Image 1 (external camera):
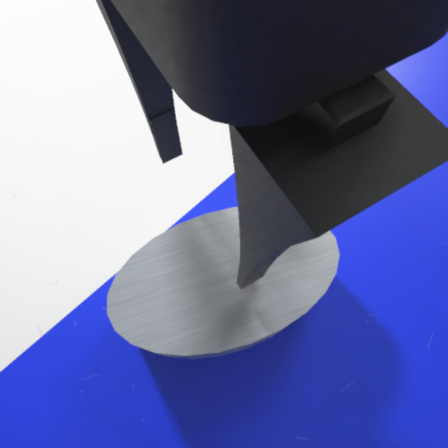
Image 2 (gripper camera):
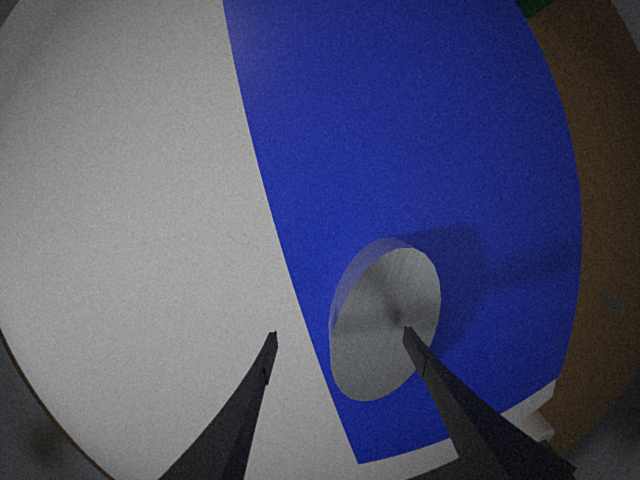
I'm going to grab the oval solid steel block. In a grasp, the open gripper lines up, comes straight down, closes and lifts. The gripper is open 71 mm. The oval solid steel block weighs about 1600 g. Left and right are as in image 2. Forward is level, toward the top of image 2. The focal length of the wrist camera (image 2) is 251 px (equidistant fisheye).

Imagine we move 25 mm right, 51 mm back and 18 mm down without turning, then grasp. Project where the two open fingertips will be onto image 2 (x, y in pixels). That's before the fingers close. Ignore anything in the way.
(321, 385) and (417, 376)

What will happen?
It slips out of the fingers as they lift.
